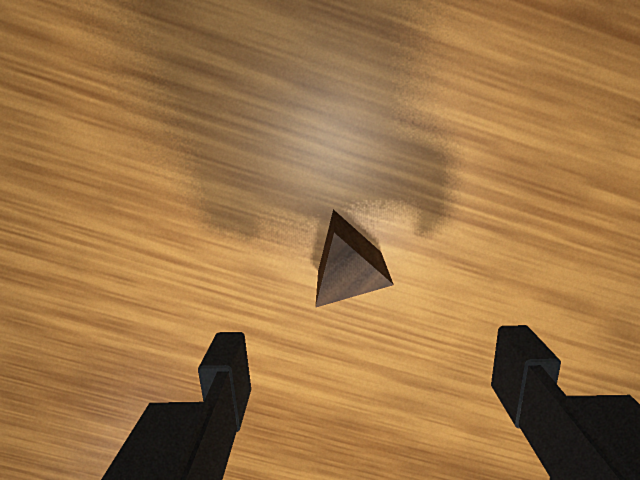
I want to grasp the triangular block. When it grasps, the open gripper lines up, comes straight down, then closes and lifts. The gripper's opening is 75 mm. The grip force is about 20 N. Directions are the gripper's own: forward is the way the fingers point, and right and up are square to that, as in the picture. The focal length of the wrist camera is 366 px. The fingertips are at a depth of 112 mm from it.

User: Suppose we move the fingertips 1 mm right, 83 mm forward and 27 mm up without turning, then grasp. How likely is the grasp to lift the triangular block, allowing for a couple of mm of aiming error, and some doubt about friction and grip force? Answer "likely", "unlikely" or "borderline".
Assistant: borderline

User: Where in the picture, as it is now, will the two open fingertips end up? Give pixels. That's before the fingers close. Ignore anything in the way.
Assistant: (279, 212) and (430, 206)

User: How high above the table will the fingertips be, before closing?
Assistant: 20 mm

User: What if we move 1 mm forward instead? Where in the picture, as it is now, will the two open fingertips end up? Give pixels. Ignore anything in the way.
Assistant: (248, 360) and (492, 355)

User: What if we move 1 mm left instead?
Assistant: (245, 362) and (490, 357)

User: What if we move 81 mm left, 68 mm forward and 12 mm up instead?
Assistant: (108, 256) and (262, 251)
